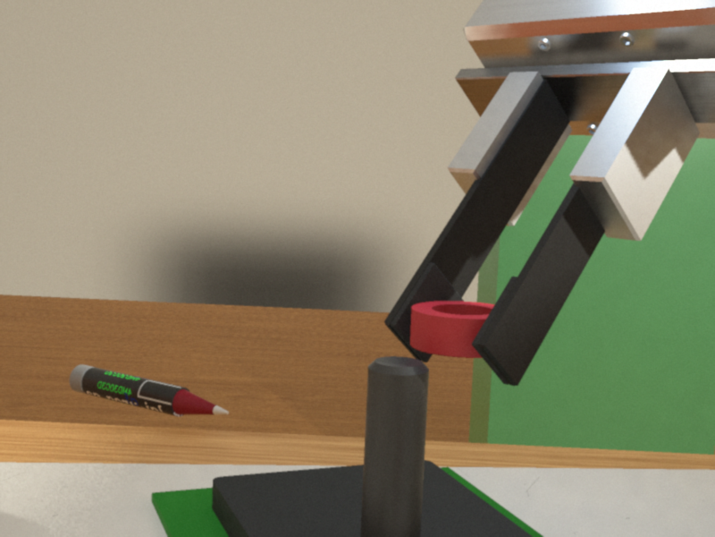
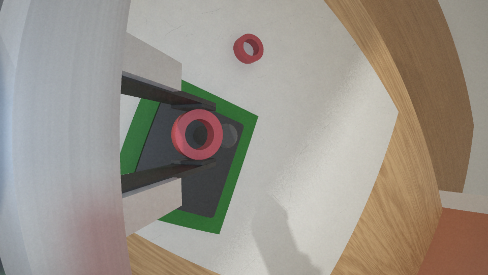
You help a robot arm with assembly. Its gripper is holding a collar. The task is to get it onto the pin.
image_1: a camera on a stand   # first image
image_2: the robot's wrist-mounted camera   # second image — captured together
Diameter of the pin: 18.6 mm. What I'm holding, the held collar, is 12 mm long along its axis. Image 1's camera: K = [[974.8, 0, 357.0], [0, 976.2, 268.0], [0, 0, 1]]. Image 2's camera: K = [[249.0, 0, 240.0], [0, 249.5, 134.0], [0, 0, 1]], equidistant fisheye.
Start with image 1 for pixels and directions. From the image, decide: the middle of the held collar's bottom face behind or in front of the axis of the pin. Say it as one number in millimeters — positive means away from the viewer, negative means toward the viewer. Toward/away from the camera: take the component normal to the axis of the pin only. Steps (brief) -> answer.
Image 1: leading end at (461, 346), pin at (398, 361)
Image 2: leading end at (194, 134), pin at (227, 135)
Let g be the gap along the axis, d the offset away from image 1's camera, and s the offset to the right in image 1
s ≈ 19.2 mm
In image 1 it looks 5.8 mm out along the axis: 0.98 g + 0.22 d - 0.01 s = 5.8
In image 2 it looks -23.4 mm out along the axis: 0.43 g - 0.65 d - 0.63 s = -23.4
Solving: g = 1.9 mm, d = 18.7 mm
Final answer: 18.7
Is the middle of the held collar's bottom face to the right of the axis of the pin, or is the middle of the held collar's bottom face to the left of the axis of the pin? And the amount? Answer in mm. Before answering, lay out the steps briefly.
Leading end at (461, 346), pin at (398, 361)
Gap along the axis ≈ 1.9 mm
Pushed straight on, it lands at (461, 352)
Its miss has a component of 61.6 px to the right
Scale that way ≈ 3.21 px/mm
Offset = 61.6 / 3.21 = 19.2 mm
Final answer: 19.2 mm right
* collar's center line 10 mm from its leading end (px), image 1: (462, 315)
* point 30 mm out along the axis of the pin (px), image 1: (403, 263)
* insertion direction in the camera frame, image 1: [-0.04, 0.99, 0.13]
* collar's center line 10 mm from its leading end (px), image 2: (198, 134)
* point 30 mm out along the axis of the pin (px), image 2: (247, 136)
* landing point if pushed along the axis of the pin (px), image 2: (193, 134)
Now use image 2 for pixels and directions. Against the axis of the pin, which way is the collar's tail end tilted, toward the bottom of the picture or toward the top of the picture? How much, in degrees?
0°
